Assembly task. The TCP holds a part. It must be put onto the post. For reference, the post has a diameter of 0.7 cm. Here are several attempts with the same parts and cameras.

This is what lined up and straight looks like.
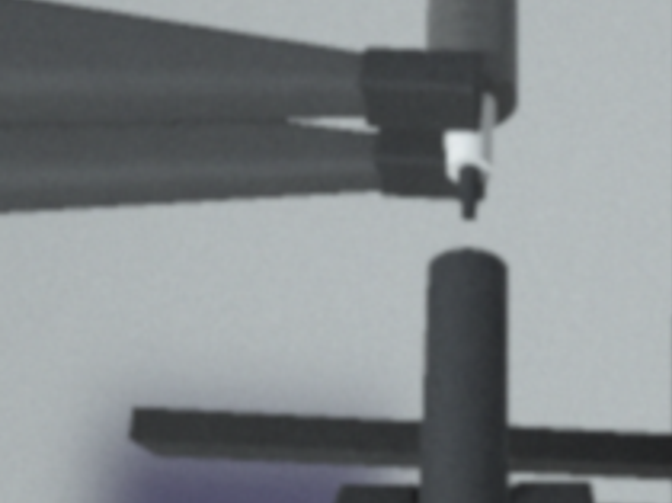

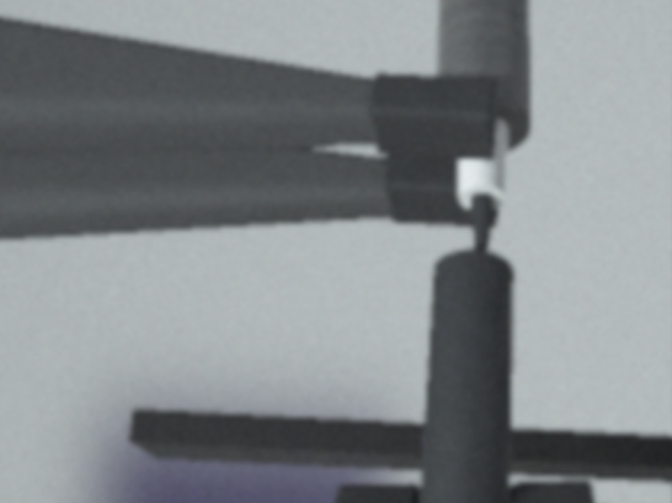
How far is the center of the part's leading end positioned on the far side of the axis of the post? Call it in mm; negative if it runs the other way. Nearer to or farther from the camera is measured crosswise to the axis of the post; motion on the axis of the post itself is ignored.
1.4
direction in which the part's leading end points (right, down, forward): [0.00, -0.86, 0.52]

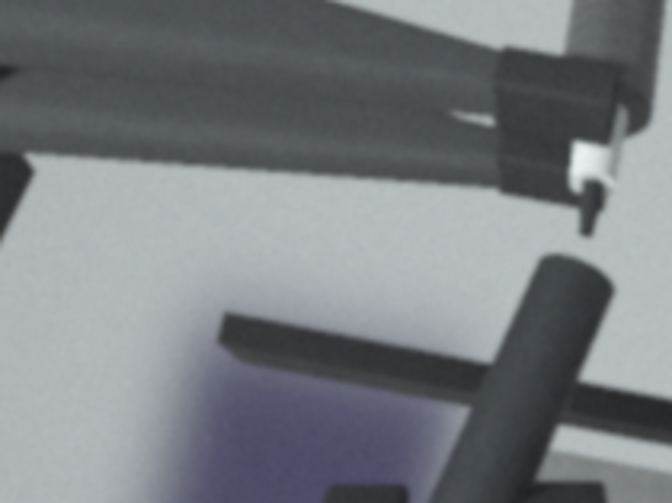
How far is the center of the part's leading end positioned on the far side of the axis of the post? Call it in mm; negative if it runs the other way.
-0.4
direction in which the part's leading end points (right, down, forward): [0.38, -0.85, 0.37]

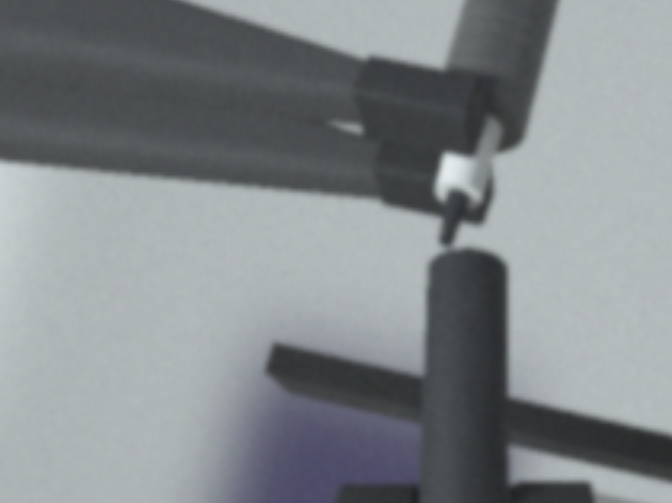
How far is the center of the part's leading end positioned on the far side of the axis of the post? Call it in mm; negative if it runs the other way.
1.4
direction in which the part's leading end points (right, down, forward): [-0.02, -0.87, 0.50]

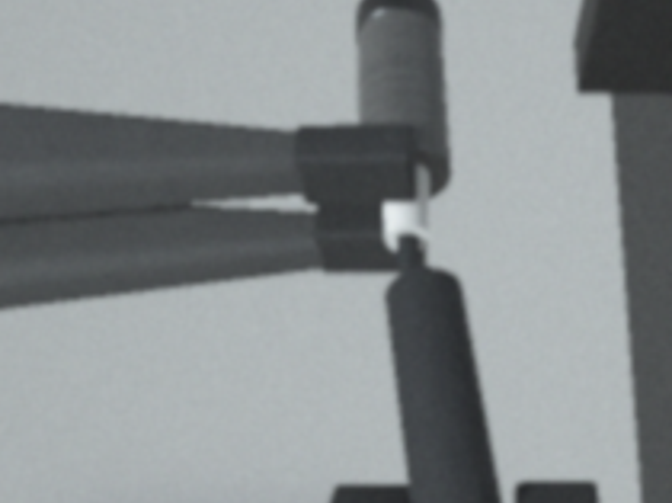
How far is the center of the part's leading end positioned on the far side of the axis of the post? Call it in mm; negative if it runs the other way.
-0.9
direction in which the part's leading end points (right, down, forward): [-0.18, -0.74, 0.65]

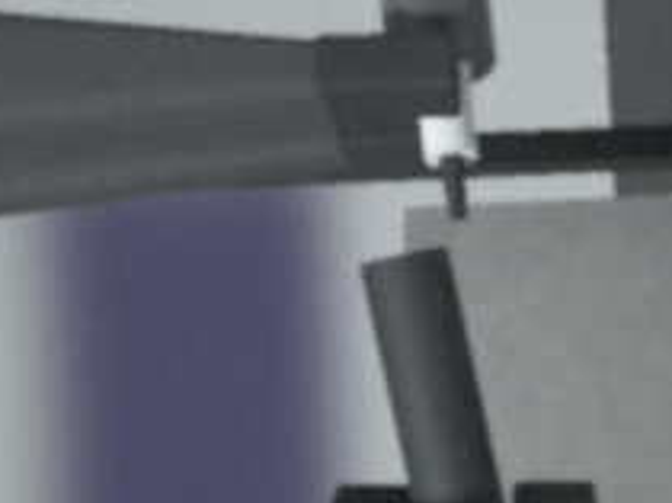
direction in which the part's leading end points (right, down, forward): [-0.22, -0.98, -0.01]

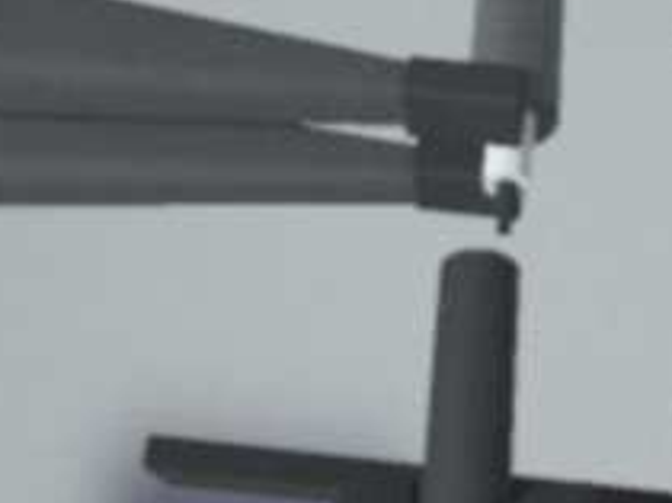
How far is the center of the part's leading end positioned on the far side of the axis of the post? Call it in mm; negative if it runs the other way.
1.1
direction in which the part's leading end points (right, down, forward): [0.03, -0.86, 0.50]
